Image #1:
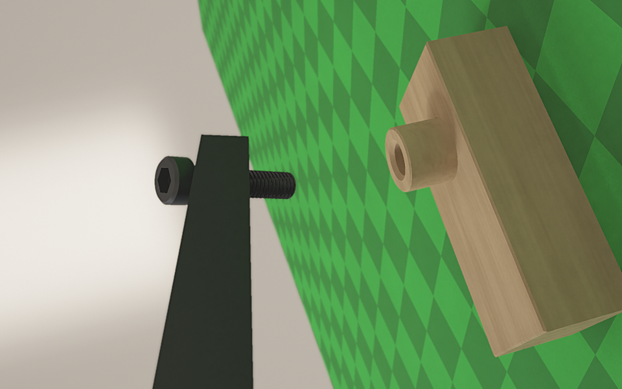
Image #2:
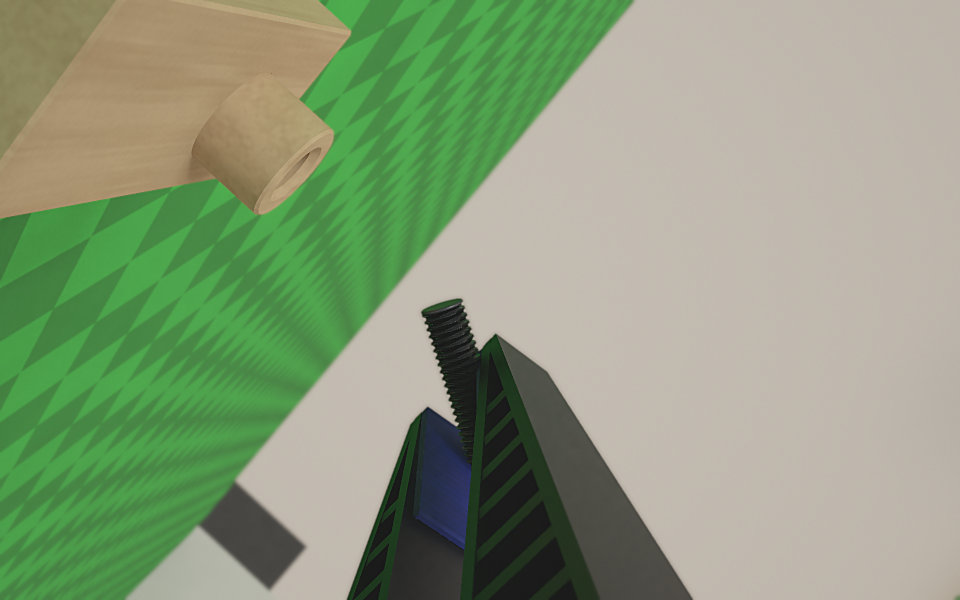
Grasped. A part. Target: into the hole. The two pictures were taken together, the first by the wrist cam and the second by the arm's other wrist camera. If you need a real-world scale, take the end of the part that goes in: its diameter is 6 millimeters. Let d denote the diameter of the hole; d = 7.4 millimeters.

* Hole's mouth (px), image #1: (397, 160)
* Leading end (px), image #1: (288, 185)
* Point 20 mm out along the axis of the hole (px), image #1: (310, 180)
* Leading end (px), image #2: (441, 304)
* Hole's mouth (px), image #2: (296, 174)
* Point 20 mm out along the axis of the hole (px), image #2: (411, 280)
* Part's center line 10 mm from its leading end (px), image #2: (464, 377)
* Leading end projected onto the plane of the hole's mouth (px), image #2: (297, 172)
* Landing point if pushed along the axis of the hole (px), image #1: (396, 160)

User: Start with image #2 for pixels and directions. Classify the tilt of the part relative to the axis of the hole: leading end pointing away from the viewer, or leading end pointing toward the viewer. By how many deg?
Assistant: Toward, 11°

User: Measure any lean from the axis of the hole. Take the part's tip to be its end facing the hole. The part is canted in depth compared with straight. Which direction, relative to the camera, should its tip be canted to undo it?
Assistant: Away from the camera

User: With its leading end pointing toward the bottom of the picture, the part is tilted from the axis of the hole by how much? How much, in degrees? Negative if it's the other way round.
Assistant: -30
